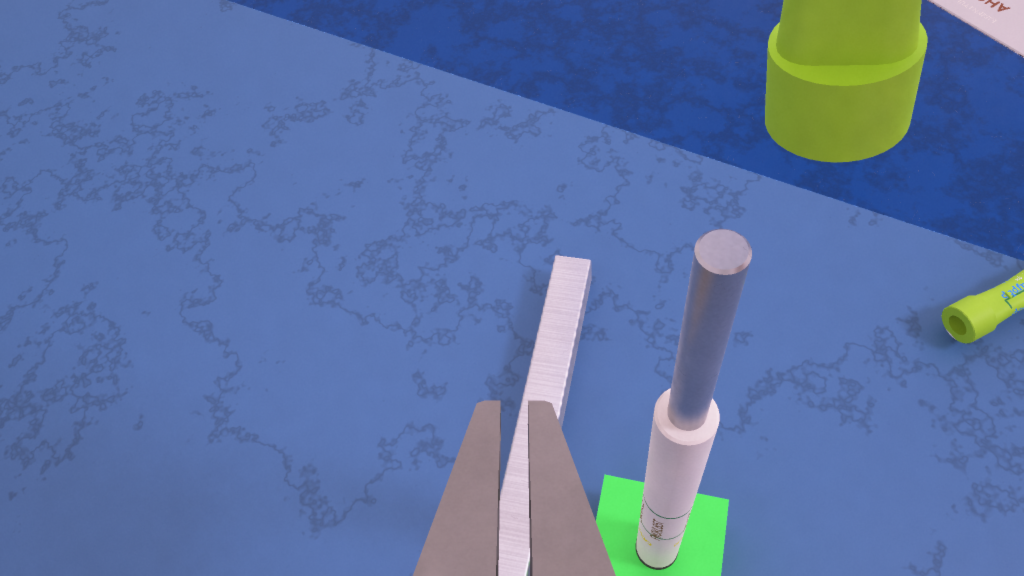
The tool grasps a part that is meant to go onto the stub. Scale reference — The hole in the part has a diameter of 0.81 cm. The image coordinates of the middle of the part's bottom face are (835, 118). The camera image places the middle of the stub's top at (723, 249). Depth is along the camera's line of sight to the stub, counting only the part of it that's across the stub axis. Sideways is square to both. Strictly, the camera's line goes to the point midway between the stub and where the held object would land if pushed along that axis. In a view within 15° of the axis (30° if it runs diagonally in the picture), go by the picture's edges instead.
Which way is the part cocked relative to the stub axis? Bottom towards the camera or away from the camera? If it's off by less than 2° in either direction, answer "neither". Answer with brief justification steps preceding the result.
Bottom at (835, 118)
10 mm back along its center line: (845, 41)
If it were straight, that would be at (859, 49)
The difference has a component of 6.4 px away from the camera
At about 6.66 px/mm, that's 6.4 / 6.66 = 1.0 mm
Its upper end leans asin(1.0 / 10) = 6° that way, so its bottom points towards the camera
Final answer: towards

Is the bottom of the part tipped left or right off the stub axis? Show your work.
Bottom at (835, 118)
10 mm back along its center line: (845, 41)
If it were straight, that would be at (859, 49)
The difference has a component of 15.7 px left
At about 10.24 px/mm, that's 15.7 / 10.24 = 1.5 mm
Its upper end leans asin(1.5 / 10) = 9° that way, so its bottom points right
Final answer: right

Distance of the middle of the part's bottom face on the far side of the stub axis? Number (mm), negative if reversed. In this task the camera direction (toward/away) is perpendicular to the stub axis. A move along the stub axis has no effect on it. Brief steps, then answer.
Bottom at (835, 118), stub at (723, 249)
Gap along the axis ≈ 23.7 mm
Pushed straight on, it lands at (793, 239)
Its miss has a component of 26.0 px away from the camera
Scale that way ≈ 5.87 px/mm
Offset = 26.0 / 5.87 = 4.4 mm
Final answer: 4.4

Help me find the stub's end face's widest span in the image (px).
50 px

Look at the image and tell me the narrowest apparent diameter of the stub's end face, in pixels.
40 px

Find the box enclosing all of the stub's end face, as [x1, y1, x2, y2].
[698, 229, 748, 269]

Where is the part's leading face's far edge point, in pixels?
(846, 77)

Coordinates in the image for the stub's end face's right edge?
(748, 255)

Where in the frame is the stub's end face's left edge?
(699, 243)

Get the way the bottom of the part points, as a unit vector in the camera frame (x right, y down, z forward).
[0.20, 0.64, 0.74]

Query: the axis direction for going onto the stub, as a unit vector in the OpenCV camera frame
[0.10, 0.53, 0.84]

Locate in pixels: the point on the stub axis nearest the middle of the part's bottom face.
(750, 130)
